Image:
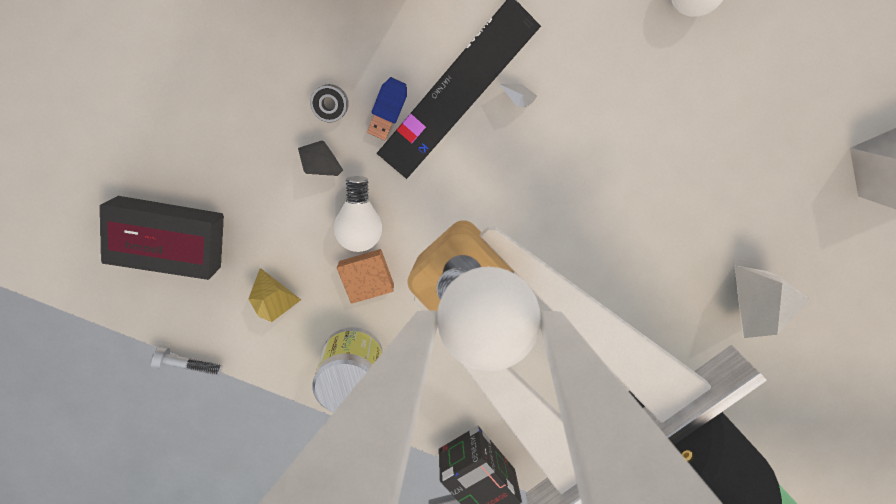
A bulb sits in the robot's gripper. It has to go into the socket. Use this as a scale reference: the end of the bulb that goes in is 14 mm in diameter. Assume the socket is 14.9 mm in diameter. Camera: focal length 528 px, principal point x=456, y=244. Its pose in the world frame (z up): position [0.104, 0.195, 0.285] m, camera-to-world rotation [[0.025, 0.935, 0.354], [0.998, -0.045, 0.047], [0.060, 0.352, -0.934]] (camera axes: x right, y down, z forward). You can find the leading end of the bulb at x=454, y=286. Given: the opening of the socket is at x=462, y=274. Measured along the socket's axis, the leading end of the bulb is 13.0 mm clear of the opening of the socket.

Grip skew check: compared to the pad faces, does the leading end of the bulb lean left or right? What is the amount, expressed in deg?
22 degrees left
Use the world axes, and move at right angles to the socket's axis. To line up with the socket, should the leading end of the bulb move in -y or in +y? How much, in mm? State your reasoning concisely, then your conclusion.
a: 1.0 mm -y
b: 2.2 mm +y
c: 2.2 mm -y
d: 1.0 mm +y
Move right ≈ 2.1 mm, along [0.17, 0.98, 0.13]
Move away from the camera ≈ -0.6 mm, along [0.98, -0.18, 0.08]
y: 2.1 × 0.98 + -0.6 × -0.18 = 2.2 mm
Answer: b
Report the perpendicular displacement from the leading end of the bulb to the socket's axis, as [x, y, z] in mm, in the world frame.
[-0.2, 2.2, 0.2]
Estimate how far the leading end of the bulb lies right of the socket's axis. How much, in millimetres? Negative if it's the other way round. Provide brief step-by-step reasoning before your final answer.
Leading end at x=454, y=286, socket at x=462, y=274
Gap along the axis ≈ 13.0 mm
Pushed straight in, it lands at x=456, y=274
Its miss has a component of 5.7 px left
Scale that way ≈ 2.72 px/mm
Offset = 5.7 / 2.72 = 2.1 mm
Answer: -2.1
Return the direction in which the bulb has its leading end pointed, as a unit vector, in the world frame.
[0.12, -0.26, -0.96]
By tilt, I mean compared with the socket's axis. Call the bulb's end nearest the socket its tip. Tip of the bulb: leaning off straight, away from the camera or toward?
Away
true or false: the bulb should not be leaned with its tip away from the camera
true
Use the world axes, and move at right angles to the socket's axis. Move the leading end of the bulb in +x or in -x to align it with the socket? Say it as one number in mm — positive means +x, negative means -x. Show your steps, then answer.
Move right ≈ 2.1 mm, along [0.17, 0.98, 0.13]
Move away from the camera ≈ -0.6 mm, along [0.98, -0.18, 0.08]
x: 2.1 × 0.17 + -0.6 × 0.98 = -0.2 mm
Answer: -0.2
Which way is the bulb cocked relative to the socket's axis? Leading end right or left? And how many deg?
21 degrees left
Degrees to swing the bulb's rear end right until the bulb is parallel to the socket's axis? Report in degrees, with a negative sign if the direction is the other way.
-21
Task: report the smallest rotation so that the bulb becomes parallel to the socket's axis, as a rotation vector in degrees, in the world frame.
[21, 1, 2]
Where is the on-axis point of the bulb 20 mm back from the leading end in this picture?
x=474, y=305
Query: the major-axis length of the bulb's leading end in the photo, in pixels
39
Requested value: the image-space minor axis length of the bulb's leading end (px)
35
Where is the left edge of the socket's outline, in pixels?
x=442, y=271
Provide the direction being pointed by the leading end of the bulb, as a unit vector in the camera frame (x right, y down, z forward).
[-0.31, -0.22, 0.92]
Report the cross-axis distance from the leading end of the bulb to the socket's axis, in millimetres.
2.2
